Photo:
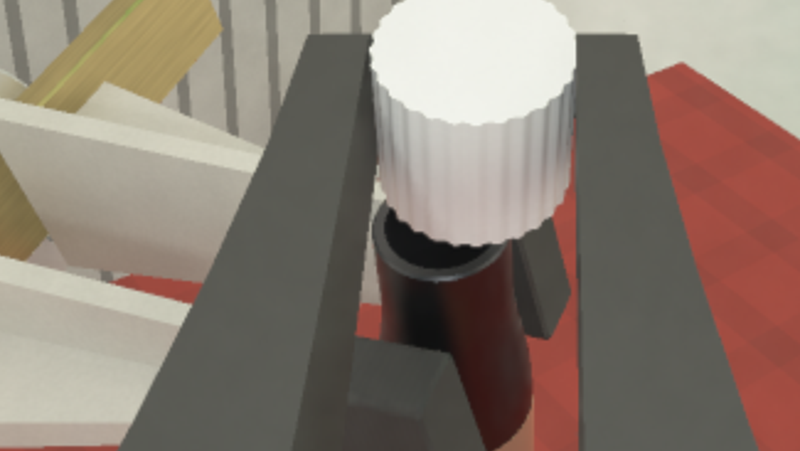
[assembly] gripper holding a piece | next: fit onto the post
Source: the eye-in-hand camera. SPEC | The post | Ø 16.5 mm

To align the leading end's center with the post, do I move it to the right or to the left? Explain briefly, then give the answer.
Leading end at (475, 170), post at (441, 224)
Gap along the axis ≈ 10.7 mm
Pushed straight on, it lands at (478, 233)
Its miss has a component of 36.4 px to the right
Scale that way ≈ 8.57 px/mm
Offset = 36.4 / 8.57 = 4.2 mm
Answer: Left

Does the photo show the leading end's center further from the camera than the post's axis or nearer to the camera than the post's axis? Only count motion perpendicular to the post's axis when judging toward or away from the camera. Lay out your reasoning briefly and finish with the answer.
Leading end at (475, 170), post at (441, 224)
Gap along the axis ≈ 10.7 mm
Pushed straight on, it lands at (478, 233)
Its miss has a component of 12.1 px nearer to the camera
Scale that way ≈ 6.53 px/mm
Offset = 12.1 / 6.53 = 1.9 mm
Answer: Nearer

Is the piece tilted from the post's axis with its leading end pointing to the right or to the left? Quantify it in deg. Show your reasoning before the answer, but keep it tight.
Leading end at (475, 170)
10 mm back along its center line: (474, 108)
If it were straight, that would be at (471, 105)
The difference has a component of 3.6 px to the right
At about 9.45 px/mm, that's 3.6 / 9.45 = 0.4 mm
Its rear end leans asin(0.4 / 10) = 2° that way, so its leading end points to the left
Answer: Left, 2°

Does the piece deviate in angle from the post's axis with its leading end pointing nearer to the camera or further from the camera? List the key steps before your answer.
If it were straight, the piece would be seen about 43° from end-on
It's seen about 41° from end-on
Its rear end leans 43 - 41 = 2° nearer to the camera, so its leading end points further from the camera
Answer: Further

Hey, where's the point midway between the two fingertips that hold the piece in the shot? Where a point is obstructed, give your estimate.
(476, 74)

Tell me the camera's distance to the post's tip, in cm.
15.8 cm
